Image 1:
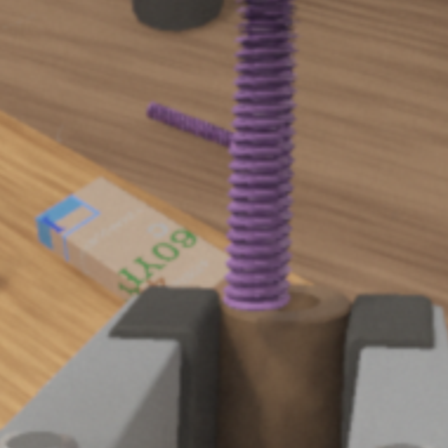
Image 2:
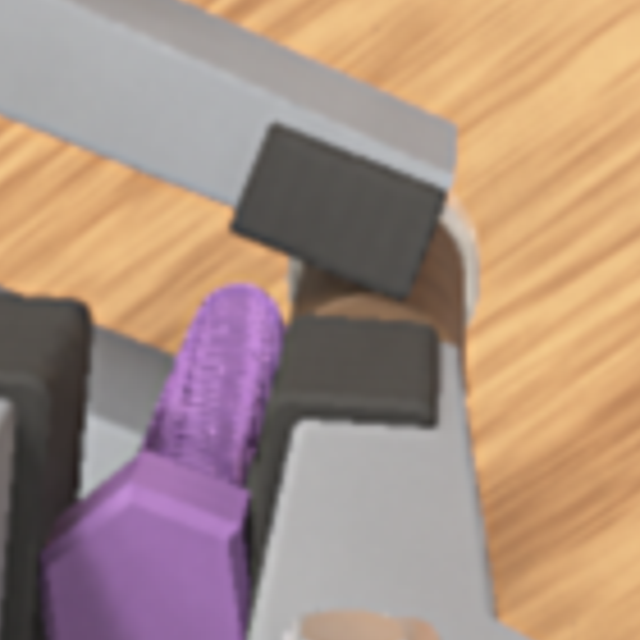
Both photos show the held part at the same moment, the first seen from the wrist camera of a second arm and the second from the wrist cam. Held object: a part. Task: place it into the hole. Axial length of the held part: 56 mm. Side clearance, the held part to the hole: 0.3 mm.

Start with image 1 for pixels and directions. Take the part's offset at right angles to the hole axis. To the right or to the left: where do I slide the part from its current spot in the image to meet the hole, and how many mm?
To the right, 3.8 mm
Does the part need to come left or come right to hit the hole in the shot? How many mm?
Right, 3.8 mm
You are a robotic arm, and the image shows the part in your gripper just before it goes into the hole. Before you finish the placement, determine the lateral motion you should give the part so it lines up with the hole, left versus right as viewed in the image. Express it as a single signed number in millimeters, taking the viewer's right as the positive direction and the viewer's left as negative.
+3.8 mm
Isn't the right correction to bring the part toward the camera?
No
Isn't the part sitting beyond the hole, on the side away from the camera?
No
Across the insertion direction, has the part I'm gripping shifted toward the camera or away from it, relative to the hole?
It has shifted toward the camera.
